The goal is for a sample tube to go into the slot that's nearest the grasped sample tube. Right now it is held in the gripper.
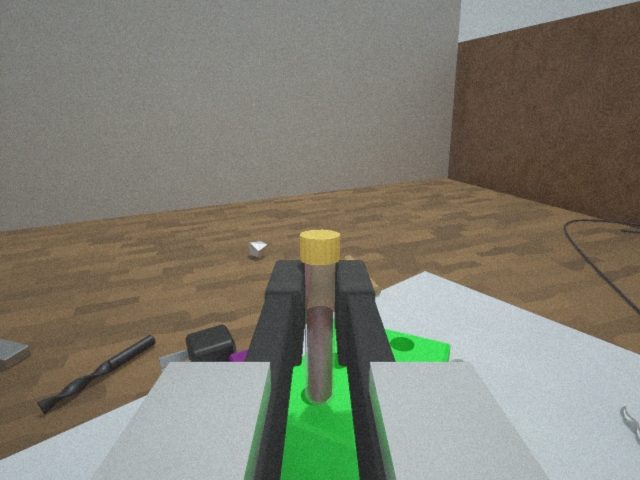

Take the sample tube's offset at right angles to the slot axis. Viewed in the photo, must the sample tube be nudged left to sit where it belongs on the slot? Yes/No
Yes
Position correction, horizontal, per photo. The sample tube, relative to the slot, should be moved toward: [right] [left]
Left
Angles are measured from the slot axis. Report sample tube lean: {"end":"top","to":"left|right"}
{"end":"top","to":"right"}
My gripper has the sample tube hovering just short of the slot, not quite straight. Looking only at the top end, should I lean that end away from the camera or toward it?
Toward the camera.
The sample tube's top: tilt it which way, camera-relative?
Toward the camera.
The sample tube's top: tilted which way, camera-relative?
Away from the camera.
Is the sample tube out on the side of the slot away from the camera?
No
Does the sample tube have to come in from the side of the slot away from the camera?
No
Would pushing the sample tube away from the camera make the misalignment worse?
No
